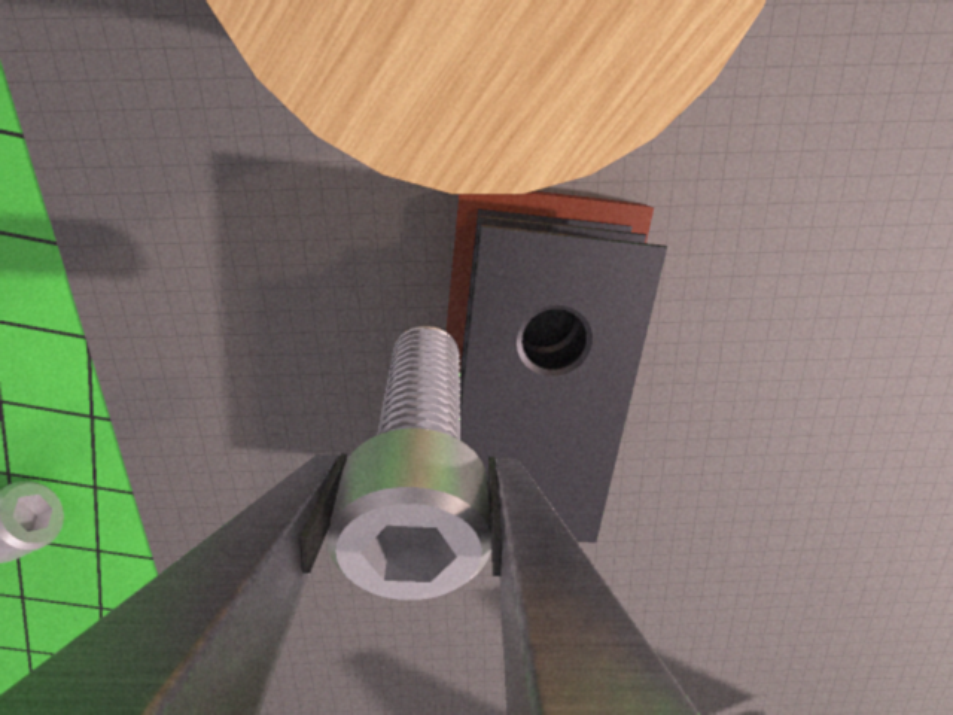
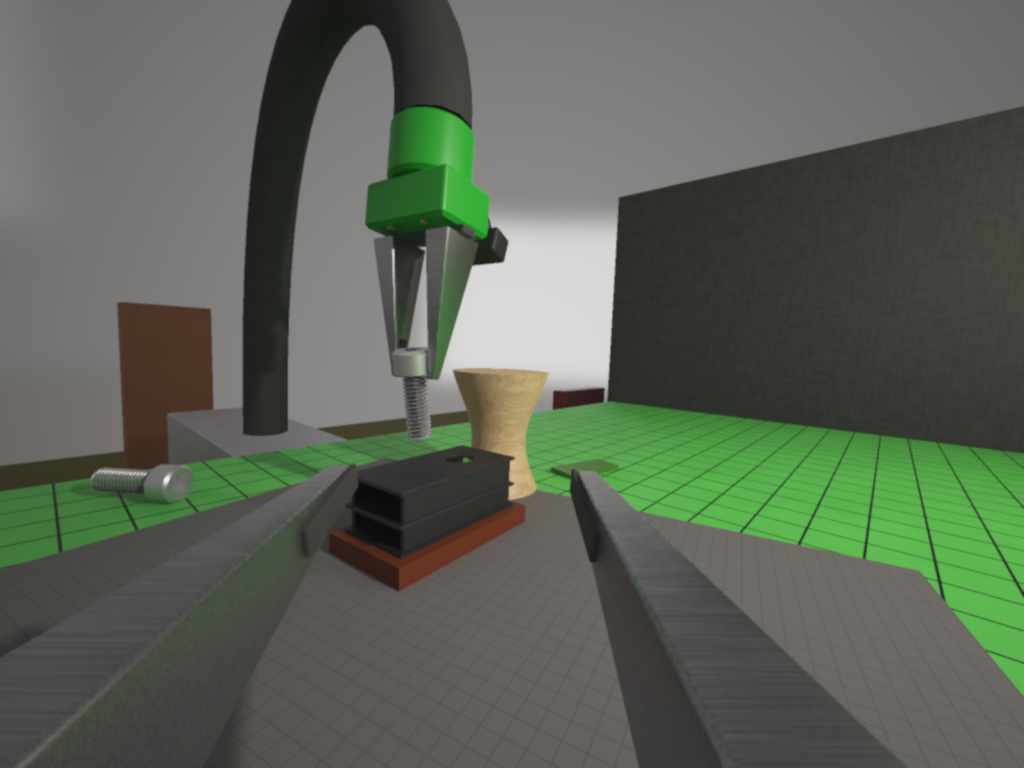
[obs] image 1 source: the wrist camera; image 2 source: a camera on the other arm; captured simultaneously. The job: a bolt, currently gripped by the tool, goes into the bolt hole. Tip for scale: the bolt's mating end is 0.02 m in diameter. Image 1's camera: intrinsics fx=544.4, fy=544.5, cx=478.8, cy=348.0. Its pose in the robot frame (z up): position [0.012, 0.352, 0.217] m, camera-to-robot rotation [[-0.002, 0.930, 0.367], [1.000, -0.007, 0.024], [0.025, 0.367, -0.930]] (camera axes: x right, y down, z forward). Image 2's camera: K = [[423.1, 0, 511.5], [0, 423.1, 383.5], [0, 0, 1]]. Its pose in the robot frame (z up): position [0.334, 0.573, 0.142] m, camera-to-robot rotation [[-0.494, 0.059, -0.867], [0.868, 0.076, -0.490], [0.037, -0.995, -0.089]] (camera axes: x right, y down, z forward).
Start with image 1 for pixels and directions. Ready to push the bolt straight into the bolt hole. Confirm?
No. Swing the bolt's rear end 10° towards the camera, pivoting on its leading end. Shift the bolt 40.1 mm right and 6.2 mm away from the camera. Then guide it straight in.

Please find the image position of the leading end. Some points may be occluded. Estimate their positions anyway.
[425, 353]

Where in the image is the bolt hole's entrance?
[554, 341]

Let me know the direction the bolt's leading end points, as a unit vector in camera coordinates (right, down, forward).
[-0.04, -0.52, 0.86]

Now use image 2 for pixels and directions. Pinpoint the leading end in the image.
[419, 436]

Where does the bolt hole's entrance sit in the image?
[458, 458]

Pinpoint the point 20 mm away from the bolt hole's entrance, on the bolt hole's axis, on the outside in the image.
[459, 432]

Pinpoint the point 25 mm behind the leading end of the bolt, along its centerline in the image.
[417, 407]

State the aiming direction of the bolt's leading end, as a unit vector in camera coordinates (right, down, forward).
[0.03, 0.97, 0.24]

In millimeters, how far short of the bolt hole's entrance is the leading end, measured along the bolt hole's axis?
11.2 mm

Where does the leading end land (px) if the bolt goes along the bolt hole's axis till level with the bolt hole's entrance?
[419, 449]

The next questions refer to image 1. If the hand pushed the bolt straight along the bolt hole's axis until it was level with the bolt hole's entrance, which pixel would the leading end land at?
[428, 340]

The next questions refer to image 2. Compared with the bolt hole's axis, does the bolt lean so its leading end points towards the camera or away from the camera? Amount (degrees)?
8° away
